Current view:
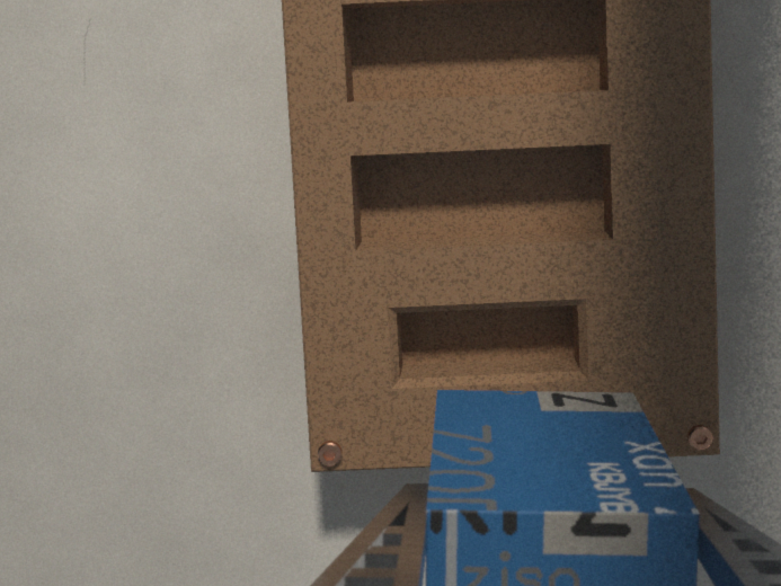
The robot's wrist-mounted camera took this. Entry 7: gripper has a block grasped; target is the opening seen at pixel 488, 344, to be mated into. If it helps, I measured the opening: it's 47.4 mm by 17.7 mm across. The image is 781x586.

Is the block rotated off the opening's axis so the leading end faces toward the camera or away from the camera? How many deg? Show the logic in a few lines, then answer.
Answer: Leading end at (534, 422)
50 mm back along its center line: (553, 516)
If it were straight, that would be at (553, 517)
The difference has a component of 1.5 px toward the camera
At about 5.36 px/mm, that's 1.5 / 5.36 = 0.3 mm
Its back end leans asin(0.3 / 50) = 0° that way
=> 0°
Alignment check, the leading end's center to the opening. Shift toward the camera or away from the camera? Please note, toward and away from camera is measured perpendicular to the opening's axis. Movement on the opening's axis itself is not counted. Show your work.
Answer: Leading end at (534, 422), opening at (488, 344)
Gap along the axis ≈ 31.9 mm
Pushed straight in, it lands at (525, 381)
Its miss has a component of 42.0 px away from the camera
Scale that way ≈ 3.75 px/mm
Offset = 42.0 / 3.75 = 11.2 mm
=> Toward
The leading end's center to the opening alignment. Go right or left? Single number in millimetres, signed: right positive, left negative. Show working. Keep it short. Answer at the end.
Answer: Leading end at (534, 422), opening at (488, 344)
Gap along the axis ≈ 31.9 mm
Pushed straight in, it lands at (525, 381)
Its miss has a component of 31.2 px right
Scale that way ≈ 3.84 px/mm
Offset = 31.2 / 3.84 = 8.1 mm
=> -8.1
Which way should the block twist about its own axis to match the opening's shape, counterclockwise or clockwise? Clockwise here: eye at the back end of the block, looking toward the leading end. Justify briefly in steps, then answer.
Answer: Across its leading end, its midline runs from (436, 421) to (631, 424)
Matched to the opening, that would run from (437, 426) to (631, 418)
So it's rolled about 3° clockwise
=> Counterclockwise
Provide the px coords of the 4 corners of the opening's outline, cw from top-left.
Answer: (395, 314), (578, 306), (580, 373), (399, 381)
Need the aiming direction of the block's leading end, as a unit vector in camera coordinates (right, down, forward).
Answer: [0.00, -0.09, 1.00]
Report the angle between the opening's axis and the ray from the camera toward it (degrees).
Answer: 15
